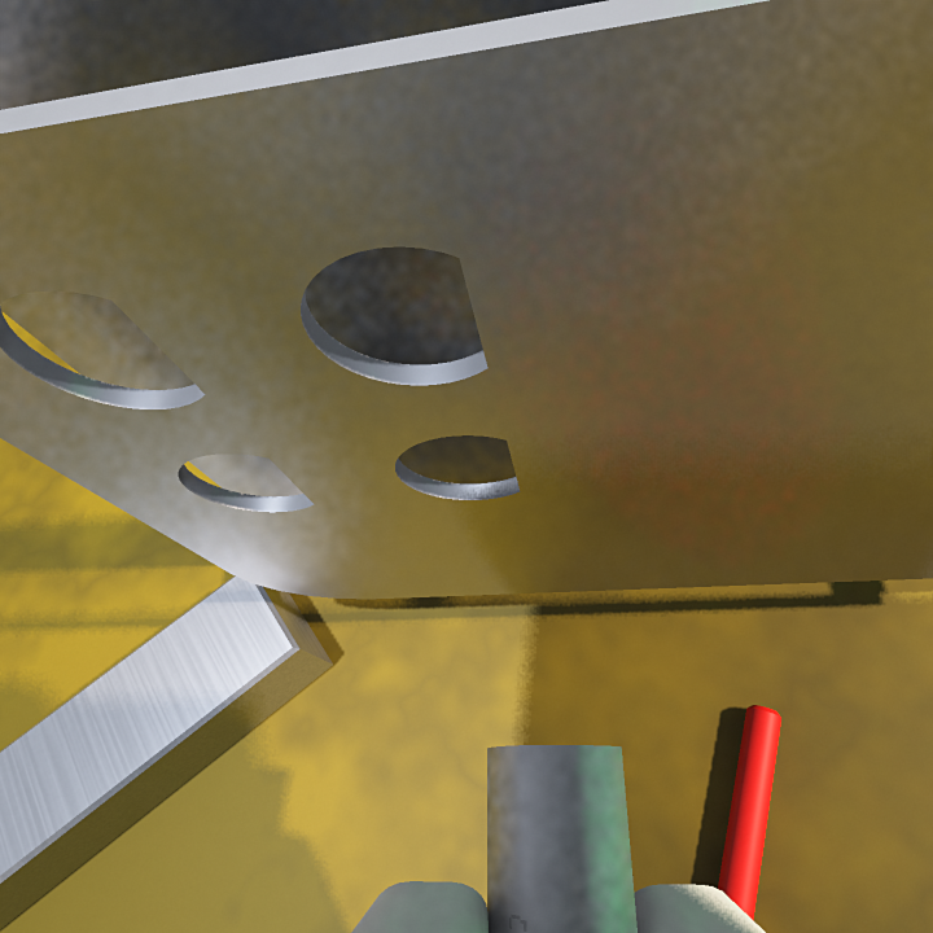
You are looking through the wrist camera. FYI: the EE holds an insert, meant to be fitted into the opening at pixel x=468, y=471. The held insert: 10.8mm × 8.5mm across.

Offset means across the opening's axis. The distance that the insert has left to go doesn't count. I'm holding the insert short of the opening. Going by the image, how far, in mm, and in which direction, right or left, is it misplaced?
7 mm, right
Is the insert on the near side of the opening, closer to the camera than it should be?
No
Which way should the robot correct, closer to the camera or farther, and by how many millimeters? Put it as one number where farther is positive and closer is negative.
-3 mm
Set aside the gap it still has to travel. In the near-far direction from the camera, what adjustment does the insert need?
Move it nearer the camera.
